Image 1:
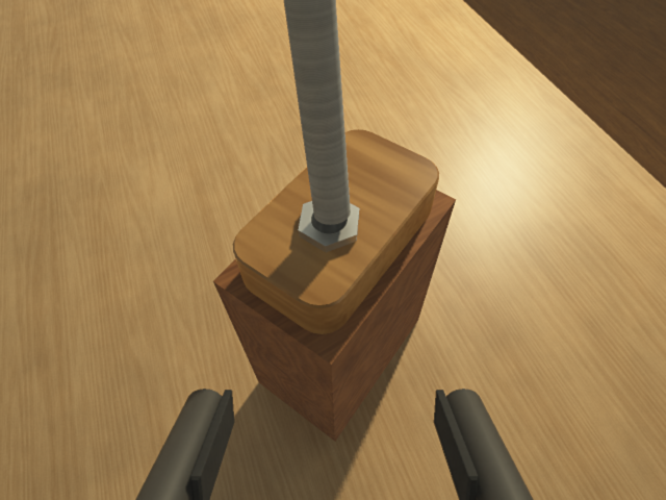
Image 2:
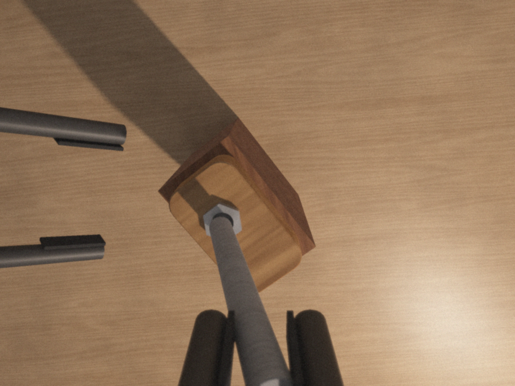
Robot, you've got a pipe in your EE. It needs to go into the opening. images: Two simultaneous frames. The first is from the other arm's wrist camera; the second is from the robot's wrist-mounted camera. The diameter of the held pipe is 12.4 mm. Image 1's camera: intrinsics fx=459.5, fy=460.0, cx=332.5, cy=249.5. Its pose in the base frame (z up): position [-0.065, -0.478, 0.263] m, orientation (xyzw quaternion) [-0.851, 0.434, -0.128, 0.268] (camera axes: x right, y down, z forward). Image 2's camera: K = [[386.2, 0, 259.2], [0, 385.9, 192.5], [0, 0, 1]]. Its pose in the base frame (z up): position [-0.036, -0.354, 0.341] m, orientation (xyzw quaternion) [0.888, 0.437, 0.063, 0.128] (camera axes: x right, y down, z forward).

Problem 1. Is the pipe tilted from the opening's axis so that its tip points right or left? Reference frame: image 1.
right
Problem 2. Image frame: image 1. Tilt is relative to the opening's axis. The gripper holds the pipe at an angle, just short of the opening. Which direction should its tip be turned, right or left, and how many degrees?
Left, 3 degrees
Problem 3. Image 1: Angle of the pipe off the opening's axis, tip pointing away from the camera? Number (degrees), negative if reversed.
-11
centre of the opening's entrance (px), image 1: (329, 218)
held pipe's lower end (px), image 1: (332, 212)
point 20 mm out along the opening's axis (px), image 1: (327, 178)
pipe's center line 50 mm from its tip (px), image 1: (316, 64)
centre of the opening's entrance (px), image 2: (222, 223)
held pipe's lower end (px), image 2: (220, 227)
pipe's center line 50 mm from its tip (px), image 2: (233, 268)
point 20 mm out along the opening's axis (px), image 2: (218, 237)
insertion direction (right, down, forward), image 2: [0.00, -0.28, 0.96]
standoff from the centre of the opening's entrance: 4.0 mm
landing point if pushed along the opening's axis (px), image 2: (221, 224)
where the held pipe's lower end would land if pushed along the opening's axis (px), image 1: (332, 219)
